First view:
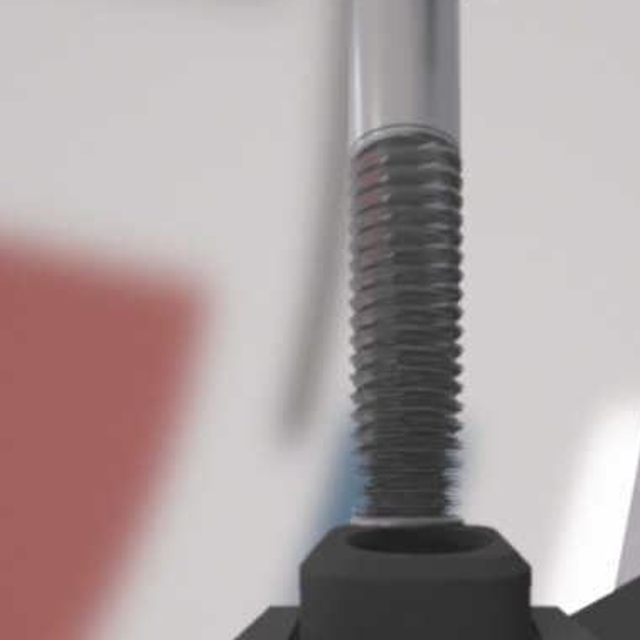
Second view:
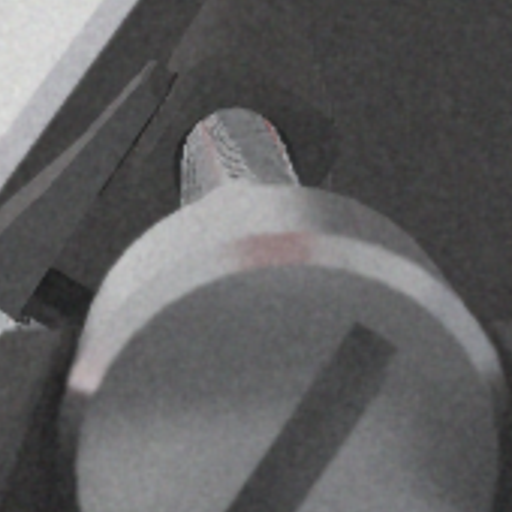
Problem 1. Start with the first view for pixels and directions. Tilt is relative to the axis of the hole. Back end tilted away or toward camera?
away
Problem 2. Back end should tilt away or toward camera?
toward
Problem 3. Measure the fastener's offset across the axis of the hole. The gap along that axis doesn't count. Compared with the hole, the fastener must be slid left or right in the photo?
Right
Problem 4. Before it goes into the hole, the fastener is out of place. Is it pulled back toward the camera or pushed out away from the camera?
Pushed out
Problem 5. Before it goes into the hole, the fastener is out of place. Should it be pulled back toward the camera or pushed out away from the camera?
Pulled back
